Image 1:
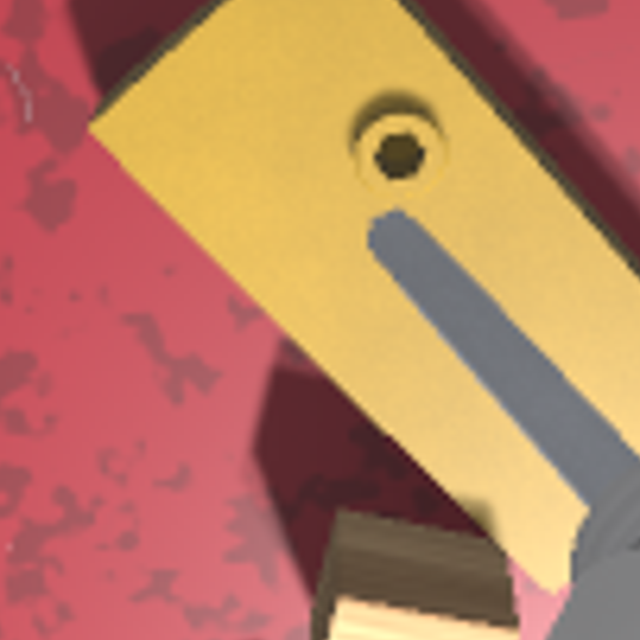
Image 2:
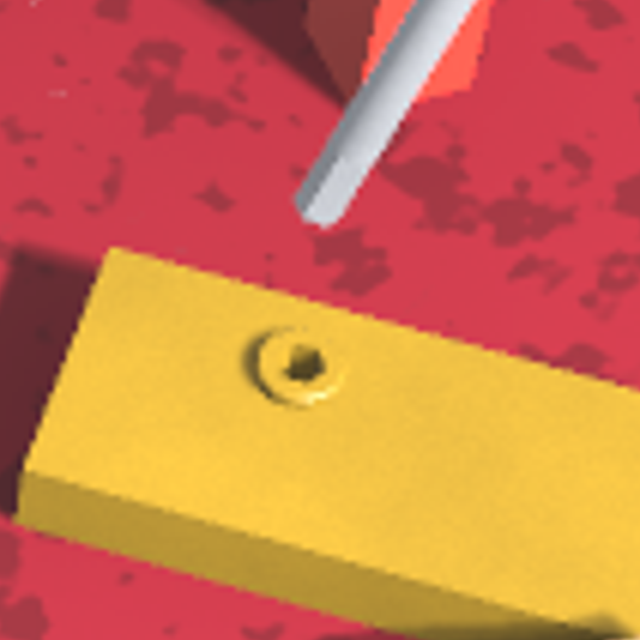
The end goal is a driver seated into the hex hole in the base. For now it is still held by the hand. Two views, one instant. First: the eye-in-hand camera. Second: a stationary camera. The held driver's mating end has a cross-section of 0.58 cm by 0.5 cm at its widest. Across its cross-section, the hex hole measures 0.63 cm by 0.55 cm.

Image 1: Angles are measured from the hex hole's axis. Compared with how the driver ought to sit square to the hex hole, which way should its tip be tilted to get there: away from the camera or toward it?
Away from the camera
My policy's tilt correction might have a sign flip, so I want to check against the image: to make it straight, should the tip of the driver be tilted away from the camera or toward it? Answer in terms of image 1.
The tip should be tilted away from the camera.
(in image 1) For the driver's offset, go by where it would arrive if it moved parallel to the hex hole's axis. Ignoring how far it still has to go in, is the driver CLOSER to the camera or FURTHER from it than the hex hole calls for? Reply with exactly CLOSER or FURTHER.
CLOSER
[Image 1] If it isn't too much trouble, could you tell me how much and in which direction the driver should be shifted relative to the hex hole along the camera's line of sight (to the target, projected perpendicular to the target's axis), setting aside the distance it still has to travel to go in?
1 mm away from the camera
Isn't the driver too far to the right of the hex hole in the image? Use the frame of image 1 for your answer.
No
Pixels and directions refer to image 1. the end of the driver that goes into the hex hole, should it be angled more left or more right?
right
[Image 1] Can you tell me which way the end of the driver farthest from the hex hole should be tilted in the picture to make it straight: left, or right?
Left
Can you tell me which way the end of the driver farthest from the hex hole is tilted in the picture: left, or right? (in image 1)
Right
